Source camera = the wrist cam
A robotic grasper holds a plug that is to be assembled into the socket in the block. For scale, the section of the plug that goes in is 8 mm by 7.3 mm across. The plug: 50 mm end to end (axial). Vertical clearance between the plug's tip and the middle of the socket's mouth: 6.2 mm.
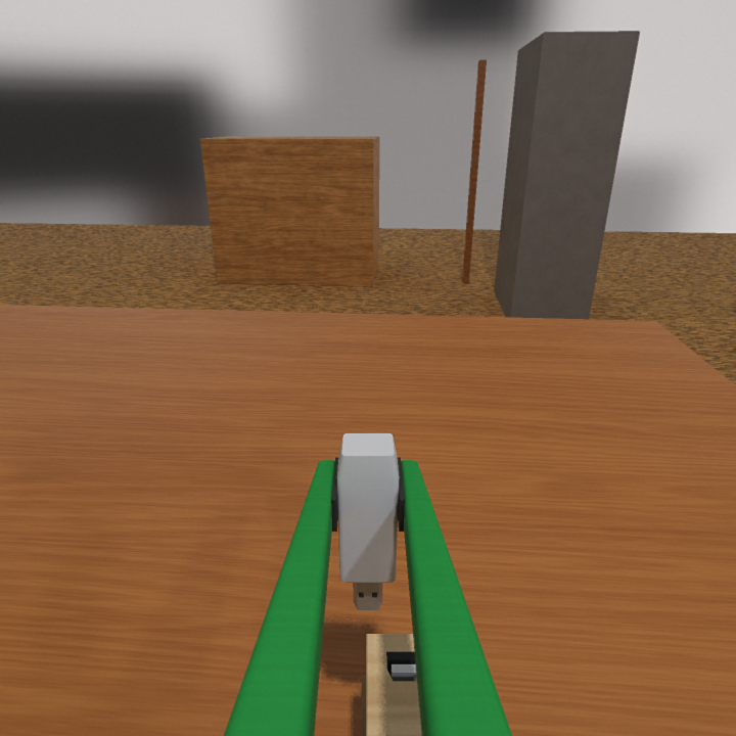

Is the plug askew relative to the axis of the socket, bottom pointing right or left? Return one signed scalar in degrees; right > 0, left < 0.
0

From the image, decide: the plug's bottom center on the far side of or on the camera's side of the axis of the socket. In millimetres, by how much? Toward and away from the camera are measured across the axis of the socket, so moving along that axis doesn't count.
14.6 mm to the far side

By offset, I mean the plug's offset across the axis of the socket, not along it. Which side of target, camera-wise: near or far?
Far.

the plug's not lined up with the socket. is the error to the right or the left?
to the left

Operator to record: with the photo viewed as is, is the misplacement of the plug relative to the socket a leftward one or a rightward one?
Leftward
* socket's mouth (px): [404, 666]
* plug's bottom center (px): [367, 599]
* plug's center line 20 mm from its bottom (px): [367, 542]
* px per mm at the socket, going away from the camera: 3.6
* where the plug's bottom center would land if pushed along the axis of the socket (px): [367, 616]
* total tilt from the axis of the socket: 0°
